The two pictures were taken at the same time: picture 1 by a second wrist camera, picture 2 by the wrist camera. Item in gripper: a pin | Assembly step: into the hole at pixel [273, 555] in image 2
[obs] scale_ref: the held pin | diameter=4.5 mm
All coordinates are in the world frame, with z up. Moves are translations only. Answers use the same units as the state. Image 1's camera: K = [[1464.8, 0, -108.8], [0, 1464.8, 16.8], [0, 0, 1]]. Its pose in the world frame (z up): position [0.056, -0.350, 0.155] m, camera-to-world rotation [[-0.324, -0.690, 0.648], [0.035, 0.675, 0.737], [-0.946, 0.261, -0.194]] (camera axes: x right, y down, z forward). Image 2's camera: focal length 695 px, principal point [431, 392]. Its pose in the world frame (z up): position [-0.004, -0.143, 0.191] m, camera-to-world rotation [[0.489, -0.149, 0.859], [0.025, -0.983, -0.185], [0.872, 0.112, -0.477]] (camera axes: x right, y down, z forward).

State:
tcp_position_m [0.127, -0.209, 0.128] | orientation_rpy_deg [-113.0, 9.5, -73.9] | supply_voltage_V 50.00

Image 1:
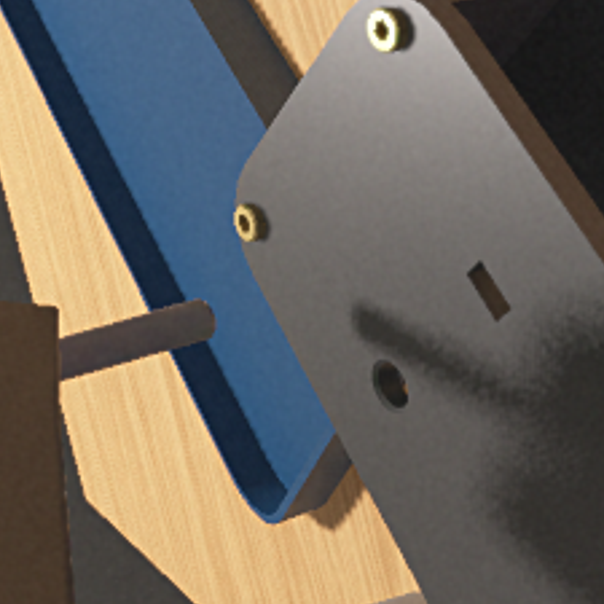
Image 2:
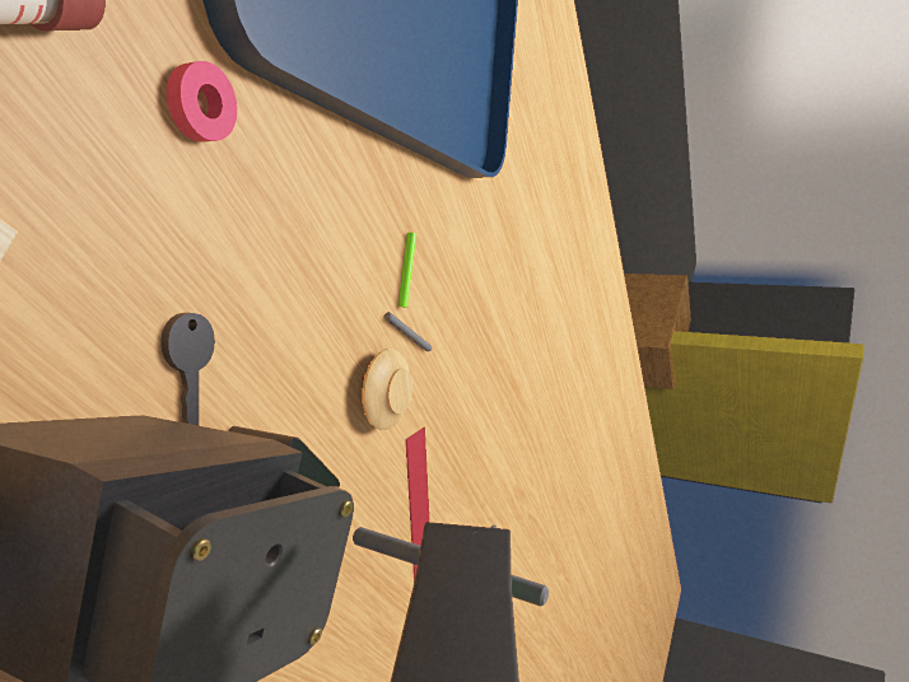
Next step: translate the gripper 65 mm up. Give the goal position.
[0.127, -0.209, 0.193]
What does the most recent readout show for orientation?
[-113.0, 9.5, -73.9]
